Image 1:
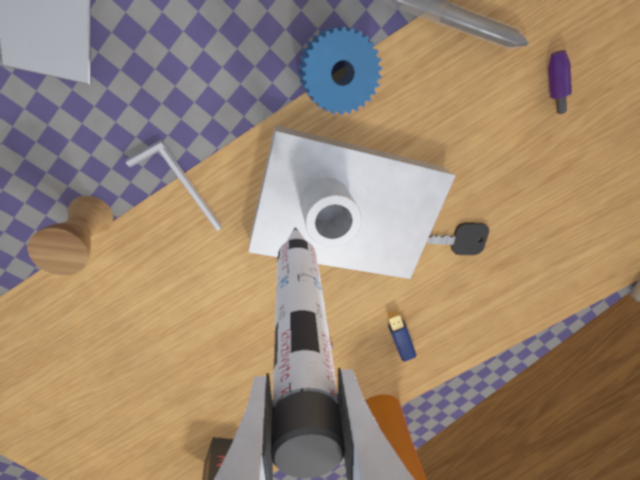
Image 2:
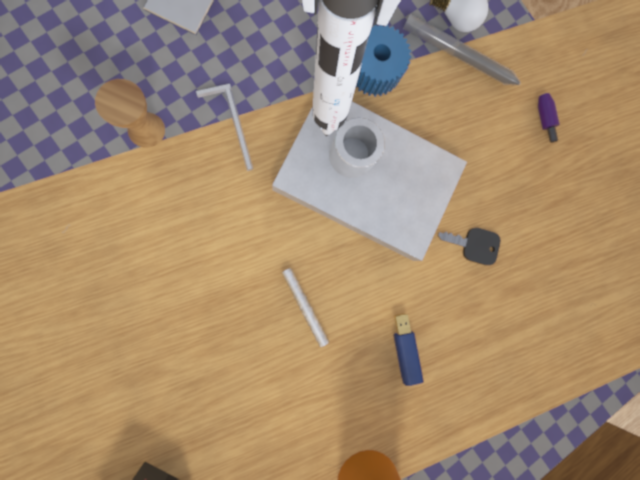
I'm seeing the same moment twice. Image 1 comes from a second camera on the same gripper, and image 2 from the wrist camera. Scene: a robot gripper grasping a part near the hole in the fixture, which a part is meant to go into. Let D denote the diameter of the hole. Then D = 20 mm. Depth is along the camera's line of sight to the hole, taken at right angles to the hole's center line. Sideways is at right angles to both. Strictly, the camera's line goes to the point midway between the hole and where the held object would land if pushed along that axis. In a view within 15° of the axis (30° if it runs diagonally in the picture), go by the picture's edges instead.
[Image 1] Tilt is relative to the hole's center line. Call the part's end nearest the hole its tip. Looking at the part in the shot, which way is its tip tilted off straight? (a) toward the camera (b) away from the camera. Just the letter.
b
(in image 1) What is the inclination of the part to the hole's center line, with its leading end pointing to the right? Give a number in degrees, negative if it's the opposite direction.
3
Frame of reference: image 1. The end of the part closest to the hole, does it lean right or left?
It leans right.
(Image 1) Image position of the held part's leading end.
x=295, y=228
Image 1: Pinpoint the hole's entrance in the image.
x=333, y=222
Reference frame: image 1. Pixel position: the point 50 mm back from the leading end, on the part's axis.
x=298, y=283
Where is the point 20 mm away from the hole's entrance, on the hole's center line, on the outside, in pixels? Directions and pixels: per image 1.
x=341, y=240
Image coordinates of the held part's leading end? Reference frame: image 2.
x=326, y=134
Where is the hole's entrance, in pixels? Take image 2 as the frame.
x=360, y=142
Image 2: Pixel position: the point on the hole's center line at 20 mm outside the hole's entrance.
x=368, y=130
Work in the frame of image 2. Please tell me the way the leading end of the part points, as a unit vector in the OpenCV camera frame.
[-0.04, 0.11, 0.99]
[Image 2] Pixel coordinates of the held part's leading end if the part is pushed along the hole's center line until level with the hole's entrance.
x=325, y=136
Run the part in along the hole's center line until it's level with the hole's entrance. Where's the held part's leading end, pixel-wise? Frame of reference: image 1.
x=294, y=226
